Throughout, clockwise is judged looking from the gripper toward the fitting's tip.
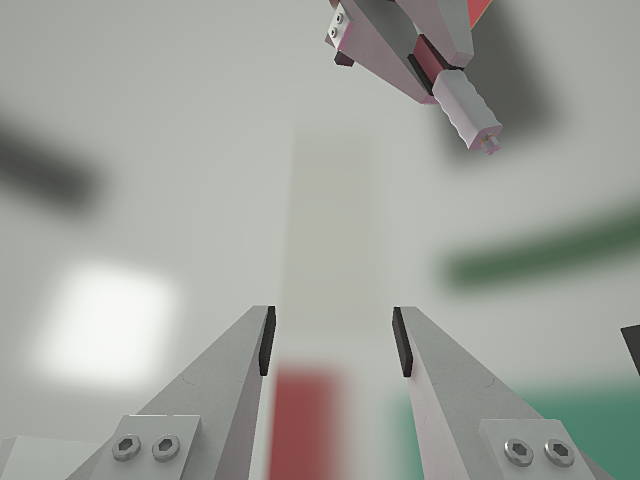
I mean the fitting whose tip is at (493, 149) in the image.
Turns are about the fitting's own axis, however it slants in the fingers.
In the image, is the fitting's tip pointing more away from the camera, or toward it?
Toward

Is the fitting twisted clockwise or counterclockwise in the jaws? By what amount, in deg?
Clockwise, 16°
